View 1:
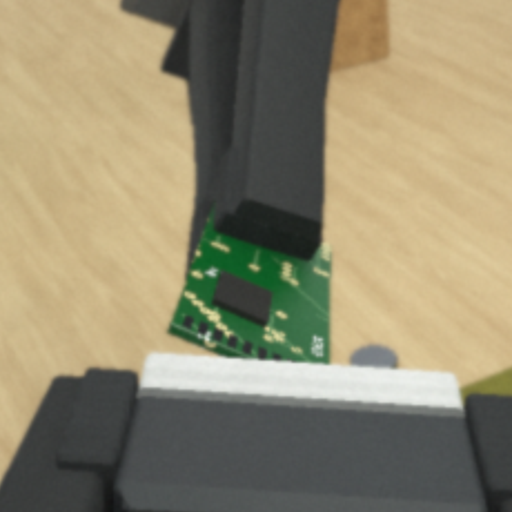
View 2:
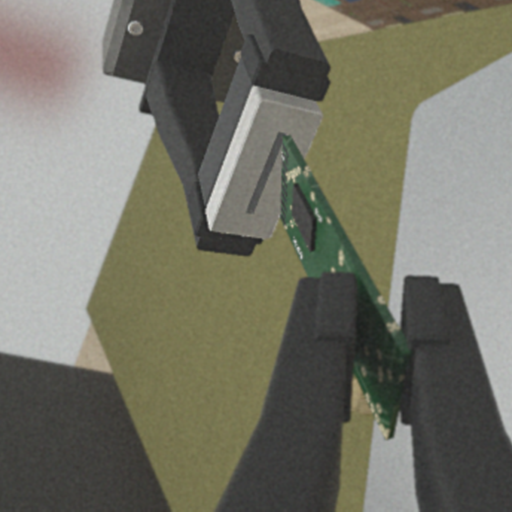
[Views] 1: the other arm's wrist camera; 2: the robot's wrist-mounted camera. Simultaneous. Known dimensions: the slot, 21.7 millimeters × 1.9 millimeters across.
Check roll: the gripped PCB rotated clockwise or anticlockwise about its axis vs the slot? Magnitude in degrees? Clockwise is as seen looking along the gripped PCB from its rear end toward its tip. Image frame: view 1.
Anticlockwise, 20 degrees

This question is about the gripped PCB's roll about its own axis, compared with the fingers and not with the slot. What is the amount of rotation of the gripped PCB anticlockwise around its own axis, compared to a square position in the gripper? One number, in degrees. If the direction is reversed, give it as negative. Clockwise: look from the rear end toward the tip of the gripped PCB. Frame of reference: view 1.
-3

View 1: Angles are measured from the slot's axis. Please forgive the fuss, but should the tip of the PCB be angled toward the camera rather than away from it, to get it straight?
No

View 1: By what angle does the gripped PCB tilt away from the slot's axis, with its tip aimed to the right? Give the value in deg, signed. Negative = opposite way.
-2

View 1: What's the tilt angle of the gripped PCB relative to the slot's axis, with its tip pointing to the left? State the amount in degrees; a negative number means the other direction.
2
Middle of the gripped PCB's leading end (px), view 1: (248, 362)
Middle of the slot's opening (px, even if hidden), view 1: (297, 416)
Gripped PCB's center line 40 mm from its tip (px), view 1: (267, 253)
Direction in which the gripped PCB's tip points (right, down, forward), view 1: [-0.04, 0.31, -0.95]
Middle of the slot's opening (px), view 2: (265, 174)
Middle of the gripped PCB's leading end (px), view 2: (284, 177)
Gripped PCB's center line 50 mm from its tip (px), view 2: (385, 373)
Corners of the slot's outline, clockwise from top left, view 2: (278, 131), (286, 133), (253, 214), (245, 213)
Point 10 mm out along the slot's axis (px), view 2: (274, 200)
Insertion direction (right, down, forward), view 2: [-0.31, -0.53, 0.79]
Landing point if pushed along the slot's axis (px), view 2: (274, 151)
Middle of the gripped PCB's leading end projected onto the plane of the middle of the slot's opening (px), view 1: (244, 412)

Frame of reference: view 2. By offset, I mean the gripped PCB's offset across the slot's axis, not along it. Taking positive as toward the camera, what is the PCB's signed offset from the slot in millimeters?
+5 mm

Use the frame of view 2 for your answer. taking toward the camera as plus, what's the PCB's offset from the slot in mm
+5 mm
